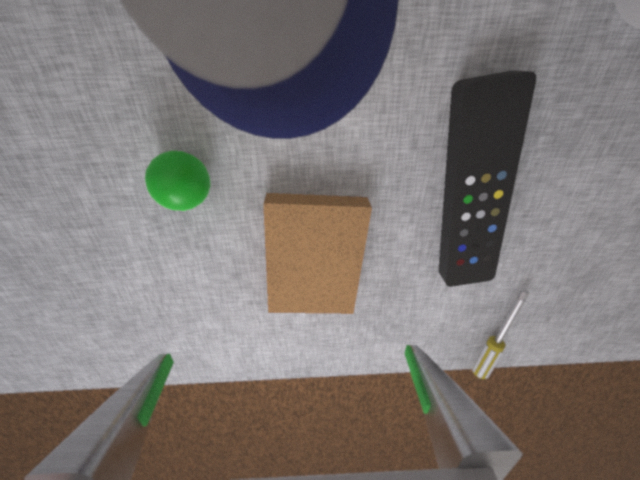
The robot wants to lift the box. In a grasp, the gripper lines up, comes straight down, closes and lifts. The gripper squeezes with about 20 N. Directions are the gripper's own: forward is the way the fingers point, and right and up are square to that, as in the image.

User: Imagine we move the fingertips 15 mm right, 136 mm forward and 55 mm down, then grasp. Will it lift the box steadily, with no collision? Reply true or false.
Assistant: true
